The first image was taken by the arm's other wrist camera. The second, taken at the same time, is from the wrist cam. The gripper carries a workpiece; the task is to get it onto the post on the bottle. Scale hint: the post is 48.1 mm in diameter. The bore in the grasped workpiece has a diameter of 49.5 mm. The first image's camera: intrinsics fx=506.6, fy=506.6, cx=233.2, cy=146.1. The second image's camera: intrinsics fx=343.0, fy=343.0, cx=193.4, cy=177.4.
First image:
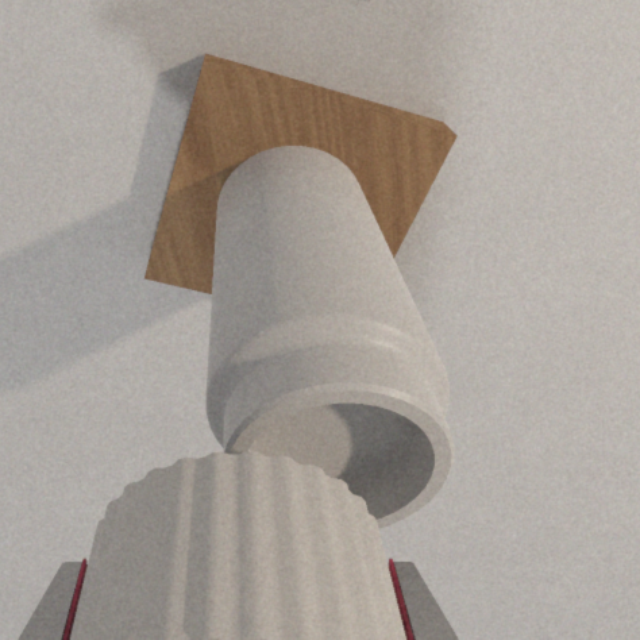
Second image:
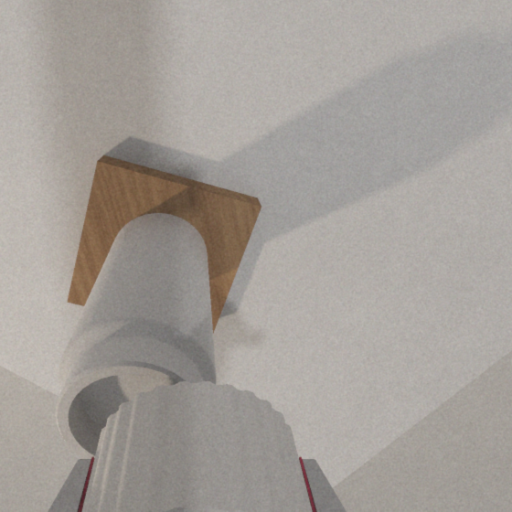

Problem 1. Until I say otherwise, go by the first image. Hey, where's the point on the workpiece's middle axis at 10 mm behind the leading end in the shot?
(237, 617)
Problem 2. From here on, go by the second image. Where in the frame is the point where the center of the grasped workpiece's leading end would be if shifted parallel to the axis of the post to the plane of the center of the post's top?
(196, 409)
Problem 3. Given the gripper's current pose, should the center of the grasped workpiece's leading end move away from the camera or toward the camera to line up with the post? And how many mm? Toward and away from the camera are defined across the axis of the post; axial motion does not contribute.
away, 7.6 mm
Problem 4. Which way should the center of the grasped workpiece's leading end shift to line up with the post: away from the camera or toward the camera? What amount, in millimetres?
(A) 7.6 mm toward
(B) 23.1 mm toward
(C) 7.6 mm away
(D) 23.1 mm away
C
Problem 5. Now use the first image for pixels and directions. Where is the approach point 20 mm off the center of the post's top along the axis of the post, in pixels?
(360, 585)
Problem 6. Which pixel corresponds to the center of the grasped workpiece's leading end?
(237, 553)
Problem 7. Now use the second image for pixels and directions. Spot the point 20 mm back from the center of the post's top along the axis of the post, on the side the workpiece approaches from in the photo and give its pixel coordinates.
(116, 497)
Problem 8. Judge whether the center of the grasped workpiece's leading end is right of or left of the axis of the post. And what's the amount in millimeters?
right, 20.4 mm
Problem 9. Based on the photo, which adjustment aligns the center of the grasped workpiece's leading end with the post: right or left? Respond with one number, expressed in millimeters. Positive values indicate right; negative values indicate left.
-20.4
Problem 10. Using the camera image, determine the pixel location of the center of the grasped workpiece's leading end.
(196, 450)
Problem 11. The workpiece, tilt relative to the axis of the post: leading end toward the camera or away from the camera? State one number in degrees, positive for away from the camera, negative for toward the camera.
-3
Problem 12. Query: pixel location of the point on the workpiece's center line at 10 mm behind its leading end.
(196, 494)
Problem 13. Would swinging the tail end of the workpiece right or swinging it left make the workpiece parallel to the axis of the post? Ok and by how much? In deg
0 deg
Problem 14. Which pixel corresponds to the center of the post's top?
(130, 422)
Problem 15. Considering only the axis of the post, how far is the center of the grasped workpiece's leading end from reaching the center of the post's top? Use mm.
12.2 mm
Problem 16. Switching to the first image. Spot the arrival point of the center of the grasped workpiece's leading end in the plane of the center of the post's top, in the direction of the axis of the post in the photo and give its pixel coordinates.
(237, 487)
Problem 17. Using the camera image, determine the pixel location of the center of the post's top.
(338, 469)
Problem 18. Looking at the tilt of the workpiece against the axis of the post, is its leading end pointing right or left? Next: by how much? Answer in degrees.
0 deg
